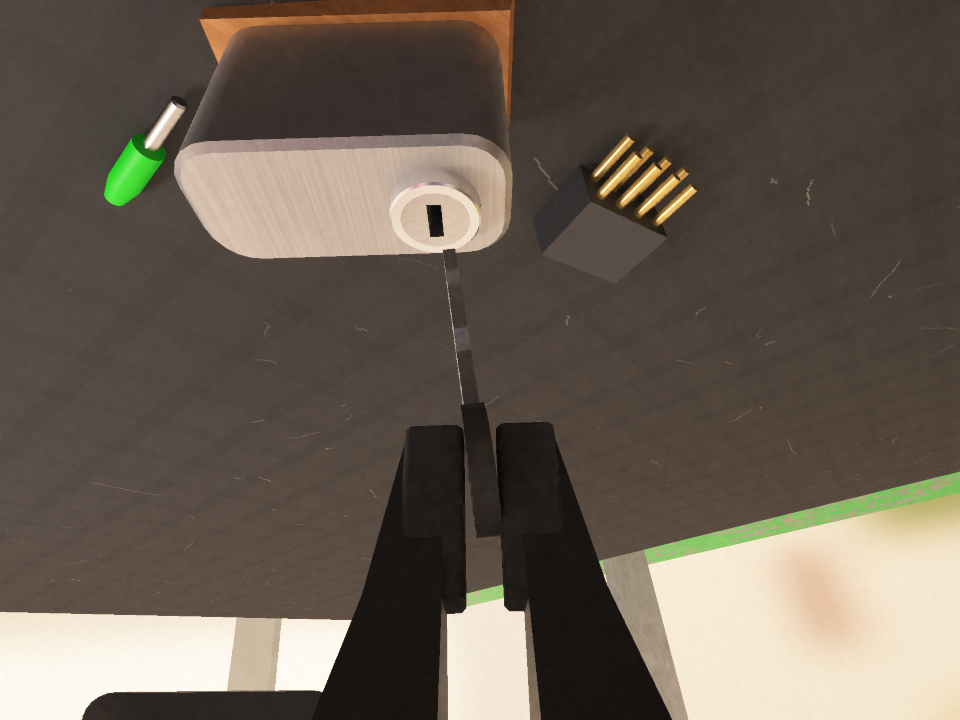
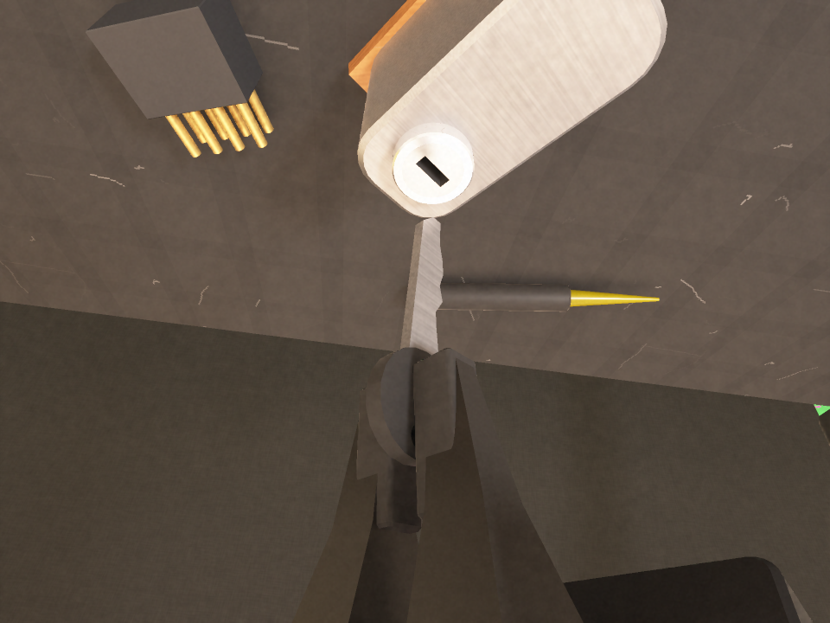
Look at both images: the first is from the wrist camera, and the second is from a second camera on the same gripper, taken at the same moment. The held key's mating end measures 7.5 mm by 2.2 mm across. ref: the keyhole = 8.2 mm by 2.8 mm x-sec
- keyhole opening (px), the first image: (435,221)
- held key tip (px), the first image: (449,253)
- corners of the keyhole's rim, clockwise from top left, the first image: (426,205), (441,204), (444,236), (430,236)
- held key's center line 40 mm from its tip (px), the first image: (479,465)
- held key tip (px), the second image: (433,222)
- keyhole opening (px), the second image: (432,171)
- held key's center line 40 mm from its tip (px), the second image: (416,401)
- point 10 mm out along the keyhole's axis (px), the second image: (433,200)
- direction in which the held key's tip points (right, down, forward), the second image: [0.09, -0.82, 0.57]
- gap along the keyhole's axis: 11.8 mm
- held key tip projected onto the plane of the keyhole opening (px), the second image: (432,188)
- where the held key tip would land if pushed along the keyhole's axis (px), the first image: (449,208)
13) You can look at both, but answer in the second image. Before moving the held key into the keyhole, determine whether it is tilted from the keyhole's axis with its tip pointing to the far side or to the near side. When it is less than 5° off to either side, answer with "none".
none
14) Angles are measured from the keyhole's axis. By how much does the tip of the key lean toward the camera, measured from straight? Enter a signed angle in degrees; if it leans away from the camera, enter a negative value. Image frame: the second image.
4°
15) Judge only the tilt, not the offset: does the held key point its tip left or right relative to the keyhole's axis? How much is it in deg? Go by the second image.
right, 5°
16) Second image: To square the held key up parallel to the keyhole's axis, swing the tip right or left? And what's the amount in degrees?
left, 5°
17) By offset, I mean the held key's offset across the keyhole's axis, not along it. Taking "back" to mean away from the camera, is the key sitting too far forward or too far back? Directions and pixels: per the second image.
too far back
